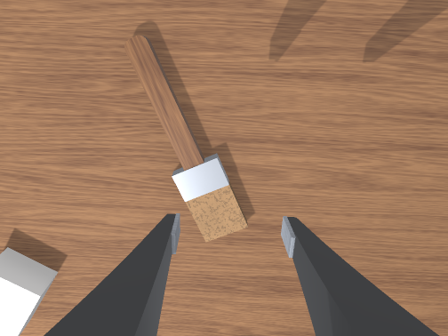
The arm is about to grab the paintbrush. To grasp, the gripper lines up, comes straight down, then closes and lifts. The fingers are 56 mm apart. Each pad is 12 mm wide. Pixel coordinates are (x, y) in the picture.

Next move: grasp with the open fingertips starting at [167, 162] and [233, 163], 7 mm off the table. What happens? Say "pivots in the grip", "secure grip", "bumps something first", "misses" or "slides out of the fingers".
secure grip
